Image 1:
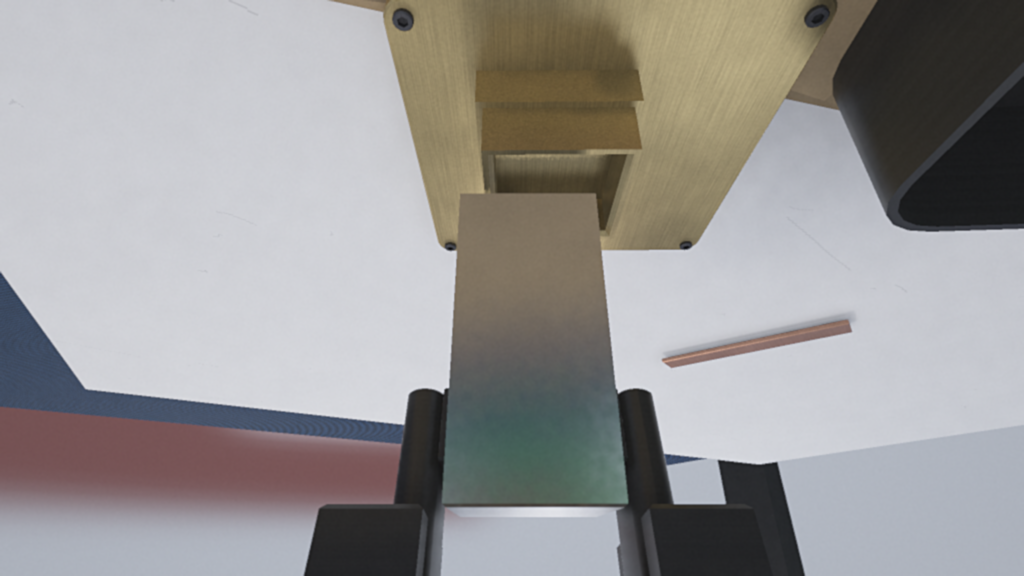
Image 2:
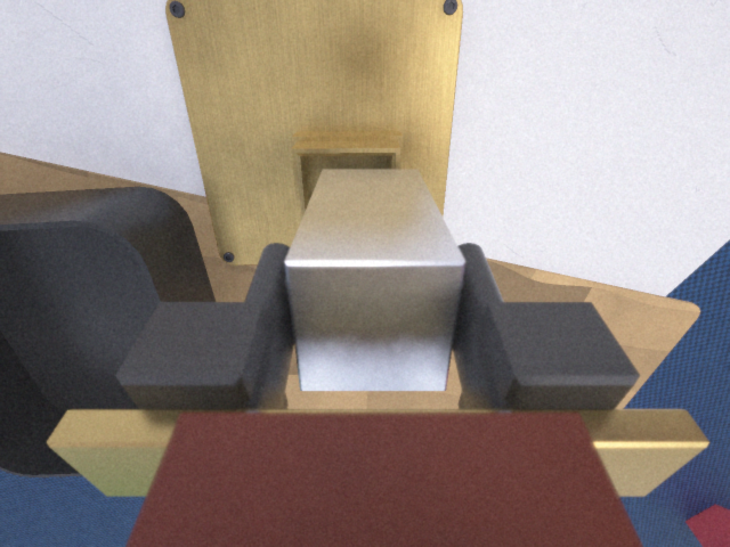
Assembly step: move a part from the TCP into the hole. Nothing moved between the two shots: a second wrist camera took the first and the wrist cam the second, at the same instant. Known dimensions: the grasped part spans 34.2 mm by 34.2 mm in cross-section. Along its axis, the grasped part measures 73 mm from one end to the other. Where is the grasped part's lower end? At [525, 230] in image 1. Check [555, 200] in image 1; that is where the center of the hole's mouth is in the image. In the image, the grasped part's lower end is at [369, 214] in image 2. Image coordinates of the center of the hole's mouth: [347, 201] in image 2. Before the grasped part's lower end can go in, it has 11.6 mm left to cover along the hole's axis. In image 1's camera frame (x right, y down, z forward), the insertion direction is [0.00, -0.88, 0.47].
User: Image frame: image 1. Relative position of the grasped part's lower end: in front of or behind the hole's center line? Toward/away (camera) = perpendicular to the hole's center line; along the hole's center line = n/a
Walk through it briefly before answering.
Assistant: Image 1: tip at [525, 230], hole at [555, 200]
Image 2: tip at [369, 214], hole at [347, 201]
Let g be the gap along the axis, d the offset away from image 1's camera, and s the offset to the right in image 1
s ≈ -8.9 mm
In image 1 it looks 7.8 mm out along the axis: 0.79 g + 0.61 d + 0.02 s = 7.8
In image 2 it looks 3.5 mm out along the axis: 0.32 g - 0.92 d + 0.22 s = 3.5
Solving: g = 11.6 mm, d = -1.9 mm
Answer: In front
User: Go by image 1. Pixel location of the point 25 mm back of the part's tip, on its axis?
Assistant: [527, 310]
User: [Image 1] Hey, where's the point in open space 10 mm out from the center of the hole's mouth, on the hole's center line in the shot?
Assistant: [557, 228]
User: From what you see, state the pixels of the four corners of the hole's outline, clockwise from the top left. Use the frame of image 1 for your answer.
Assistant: [493, 158], [628, 157], [605, 234], [497, 234]
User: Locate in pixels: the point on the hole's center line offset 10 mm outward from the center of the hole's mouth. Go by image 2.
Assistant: [346, 209]
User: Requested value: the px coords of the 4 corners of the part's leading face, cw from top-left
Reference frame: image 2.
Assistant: [324, 170], [416, 170], [410, 253], [328, 253]
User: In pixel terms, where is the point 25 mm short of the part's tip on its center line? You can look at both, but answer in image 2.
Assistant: [370, 241]
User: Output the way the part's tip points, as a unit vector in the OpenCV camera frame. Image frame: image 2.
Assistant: [0.00, -0.49, 0.87]
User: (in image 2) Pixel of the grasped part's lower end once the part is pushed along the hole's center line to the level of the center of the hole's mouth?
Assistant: [369, 204]
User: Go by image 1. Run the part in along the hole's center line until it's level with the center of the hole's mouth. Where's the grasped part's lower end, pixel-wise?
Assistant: [525, 197]
